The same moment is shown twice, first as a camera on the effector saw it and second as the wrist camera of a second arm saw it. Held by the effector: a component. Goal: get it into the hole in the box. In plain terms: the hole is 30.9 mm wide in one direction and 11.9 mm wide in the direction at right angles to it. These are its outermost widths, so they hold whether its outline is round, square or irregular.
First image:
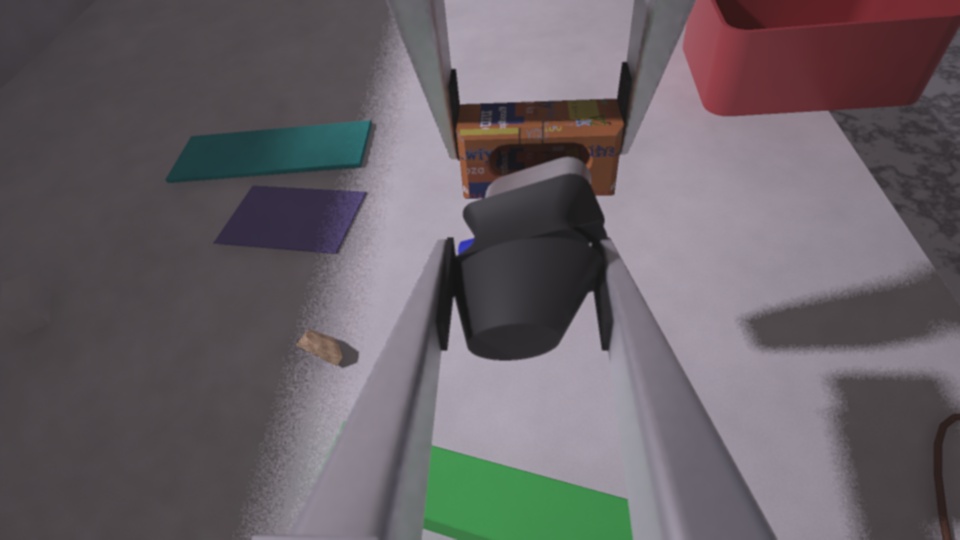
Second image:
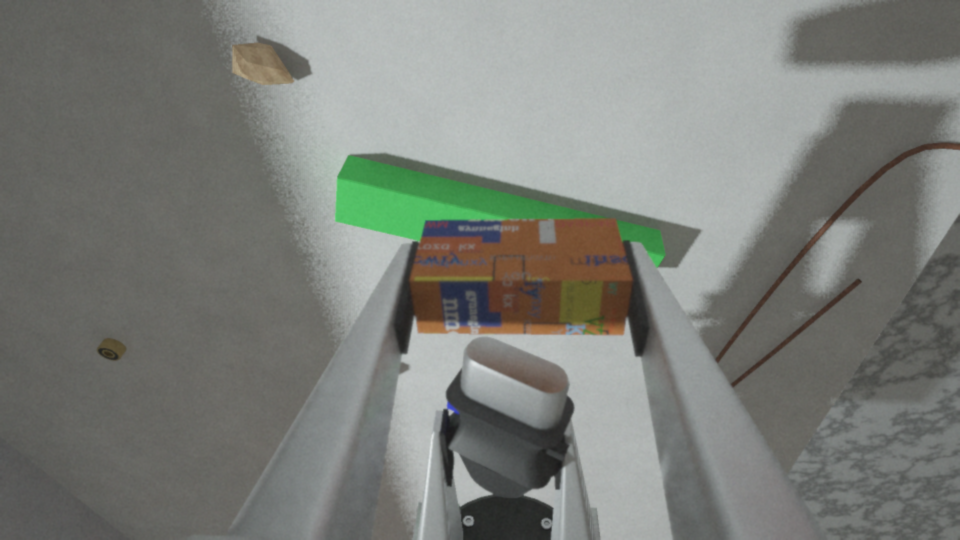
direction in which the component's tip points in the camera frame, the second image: [0.07, -0.79, -0.61]
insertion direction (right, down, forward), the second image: [-0.05, -0.80, -0.59]
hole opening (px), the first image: [539, 161]
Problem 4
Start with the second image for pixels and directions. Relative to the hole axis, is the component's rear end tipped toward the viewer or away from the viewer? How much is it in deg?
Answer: 1.3° away
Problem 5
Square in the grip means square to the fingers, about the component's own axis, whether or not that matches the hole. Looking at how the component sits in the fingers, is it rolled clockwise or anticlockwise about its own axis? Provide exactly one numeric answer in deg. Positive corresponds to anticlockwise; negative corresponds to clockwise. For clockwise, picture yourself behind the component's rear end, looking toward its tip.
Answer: 23.3
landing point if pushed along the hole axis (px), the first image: [536, 153]
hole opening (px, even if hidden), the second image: [519, 312]
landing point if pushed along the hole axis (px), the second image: [515, 320]
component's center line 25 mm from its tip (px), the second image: [506, 420]
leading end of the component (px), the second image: [516, 363]
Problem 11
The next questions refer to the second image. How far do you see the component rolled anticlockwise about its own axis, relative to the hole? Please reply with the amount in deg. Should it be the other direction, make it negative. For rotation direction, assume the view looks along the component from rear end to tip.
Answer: 23.2
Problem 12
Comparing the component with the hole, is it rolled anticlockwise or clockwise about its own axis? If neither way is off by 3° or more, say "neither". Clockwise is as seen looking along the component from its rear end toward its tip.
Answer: anticlockwise
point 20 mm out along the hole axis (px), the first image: [541, 200]
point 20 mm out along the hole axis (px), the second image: [519, 366]
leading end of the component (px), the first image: [537, 183]
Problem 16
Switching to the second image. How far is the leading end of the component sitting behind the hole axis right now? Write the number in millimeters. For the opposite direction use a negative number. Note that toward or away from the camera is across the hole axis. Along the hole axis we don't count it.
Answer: -3.0
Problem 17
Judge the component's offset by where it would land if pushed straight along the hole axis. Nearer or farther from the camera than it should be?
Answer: nearer
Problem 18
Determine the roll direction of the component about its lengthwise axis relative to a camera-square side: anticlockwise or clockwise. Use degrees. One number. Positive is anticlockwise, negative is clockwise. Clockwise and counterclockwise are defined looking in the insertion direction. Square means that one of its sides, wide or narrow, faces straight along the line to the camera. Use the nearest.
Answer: 16.1
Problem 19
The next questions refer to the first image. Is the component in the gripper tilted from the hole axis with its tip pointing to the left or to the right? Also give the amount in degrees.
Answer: 7.0° right
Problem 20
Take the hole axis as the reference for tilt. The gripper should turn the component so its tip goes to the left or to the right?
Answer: So the tip goes to the left.
